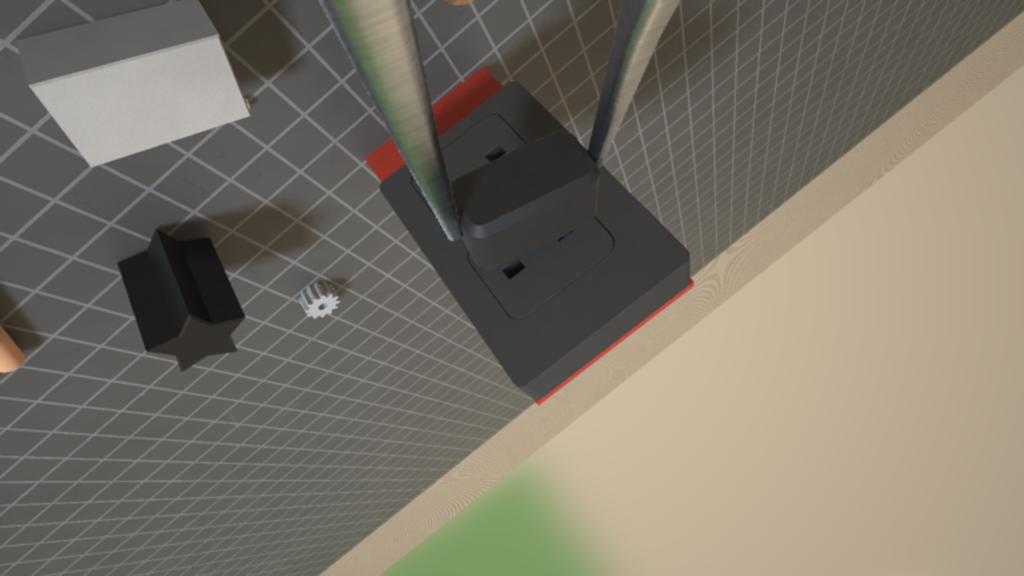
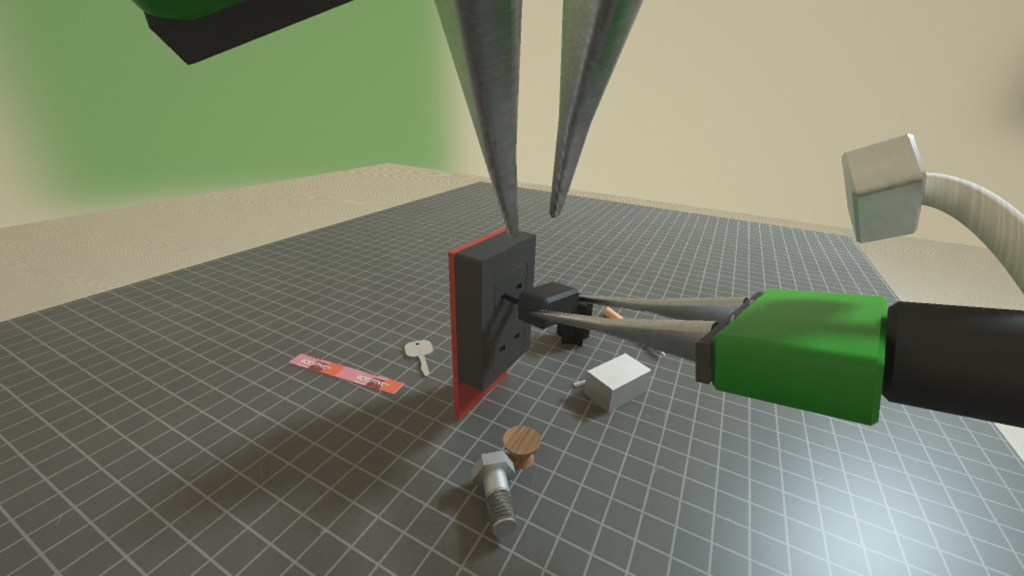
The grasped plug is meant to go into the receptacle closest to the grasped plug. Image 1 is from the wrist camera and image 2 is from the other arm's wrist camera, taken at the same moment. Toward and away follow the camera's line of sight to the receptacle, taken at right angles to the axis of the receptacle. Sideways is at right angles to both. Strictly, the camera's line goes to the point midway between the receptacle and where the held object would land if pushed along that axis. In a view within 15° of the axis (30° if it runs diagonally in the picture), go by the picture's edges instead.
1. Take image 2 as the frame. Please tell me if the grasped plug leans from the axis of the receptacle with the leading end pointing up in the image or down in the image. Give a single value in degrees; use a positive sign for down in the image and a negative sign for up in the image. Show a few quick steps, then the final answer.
Leading end at x=517, y=292
30 mm back along its center line: x=549, y=304
If it were straight, that would be at x=553, y=303
The difference has a component of 2.0 px down in the image
At about 1.41 px/mm, that's 2.0 / 1.41 = 1.4 mm
Its back end leans asin(1.4 / 30) = 3° that way, so its leading end points up in the image
Final answer: -3
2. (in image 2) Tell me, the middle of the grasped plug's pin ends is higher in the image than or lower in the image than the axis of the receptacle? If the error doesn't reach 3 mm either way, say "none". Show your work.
Leading end at x=517, y=292, receptacle at x=511, y=292
Gap along the axis ≈ 4.0 mm
Pushed straight in, it lands at x=513, y=291
Its miss has a component of 1.5 px up in the image
Scale that way ≈ 1.34 px/mm
Offset = 1.5 / 1.34 = 1.1 mm
Final answer: none
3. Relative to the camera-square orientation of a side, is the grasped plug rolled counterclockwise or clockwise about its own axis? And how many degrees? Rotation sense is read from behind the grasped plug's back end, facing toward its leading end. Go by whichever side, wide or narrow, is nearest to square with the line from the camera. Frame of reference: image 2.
counterclockwise, 25 deg
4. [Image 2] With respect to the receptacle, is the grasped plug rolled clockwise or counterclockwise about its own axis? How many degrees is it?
clockwise, 7 deg
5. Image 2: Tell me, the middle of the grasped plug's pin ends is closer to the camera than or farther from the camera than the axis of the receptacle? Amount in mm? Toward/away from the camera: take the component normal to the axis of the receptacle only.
farther, 1.9 mm
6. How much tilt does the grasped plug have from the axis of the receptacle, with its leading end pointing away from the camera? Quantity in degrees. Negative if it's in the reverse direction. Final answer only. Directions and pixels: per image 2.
11
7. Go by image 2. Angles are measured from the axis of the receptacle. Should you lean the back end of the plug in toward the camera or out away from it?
away
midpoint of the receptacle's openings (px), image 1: x=538, y=248
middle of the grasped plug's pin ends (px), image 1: x=530, y=248
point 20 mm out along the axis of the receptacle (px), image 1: x=523, y=223
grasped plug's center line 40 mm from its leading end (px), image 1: x=521, y=180
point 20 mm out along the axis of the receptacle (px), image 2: x=534, y=299
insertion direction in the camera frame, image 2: [-0.86, -0.25, 0.45]
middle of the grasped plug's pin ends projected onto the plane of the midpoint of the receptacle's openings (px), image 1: x=533, y=252
